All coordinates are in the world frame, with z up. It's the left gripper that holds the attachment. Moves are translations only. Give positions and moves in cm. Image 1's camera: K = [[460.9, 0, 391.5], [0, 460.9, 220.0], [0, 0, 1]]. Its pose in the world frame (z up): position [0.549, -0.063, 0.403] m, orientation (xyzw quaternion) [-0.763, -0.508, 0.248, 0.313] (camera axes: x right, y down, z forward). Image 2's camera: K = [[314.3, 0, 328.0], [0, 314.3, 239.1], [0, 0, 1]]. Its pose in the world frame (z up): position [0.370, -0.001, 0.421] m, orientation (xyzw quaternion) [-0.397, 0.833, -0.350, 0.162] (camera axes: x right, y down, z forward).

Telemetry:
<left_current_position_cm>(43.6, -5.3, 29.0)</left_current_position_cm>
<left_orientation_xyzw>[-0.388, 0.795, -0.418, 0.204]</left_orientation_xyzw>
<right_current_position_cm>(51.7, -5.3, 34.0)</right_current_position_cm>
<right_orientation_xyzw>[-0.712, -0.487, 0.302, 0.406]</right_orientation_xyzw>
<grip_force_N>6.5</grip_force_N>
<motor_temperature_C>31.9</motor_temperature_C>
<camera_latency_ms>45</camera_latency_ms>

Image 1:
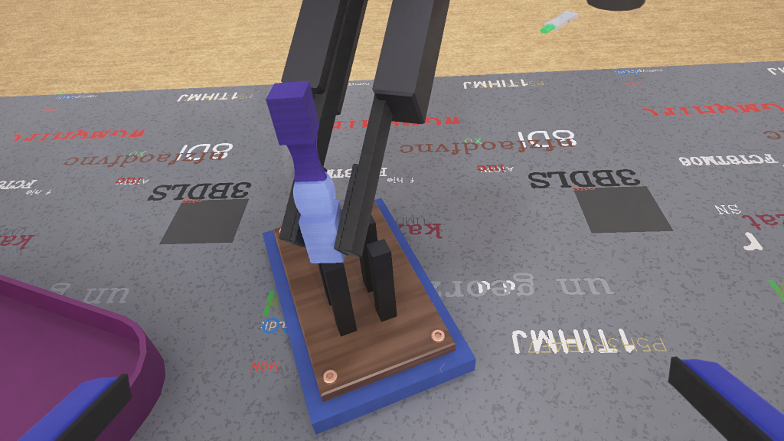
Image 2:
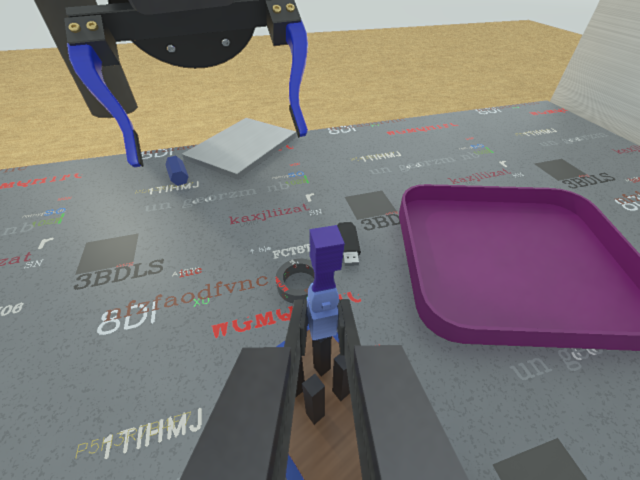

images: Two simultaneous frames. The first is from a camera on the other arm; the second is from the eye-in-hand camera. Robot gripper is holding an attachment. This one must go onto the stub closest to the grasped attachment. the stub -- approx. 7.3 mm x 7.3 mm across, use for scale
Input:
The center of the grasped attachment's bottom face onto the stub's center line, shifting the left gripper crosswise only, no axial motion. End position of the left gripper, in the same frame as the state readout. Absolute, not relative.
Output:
(43.6, -5.3, 29.0)
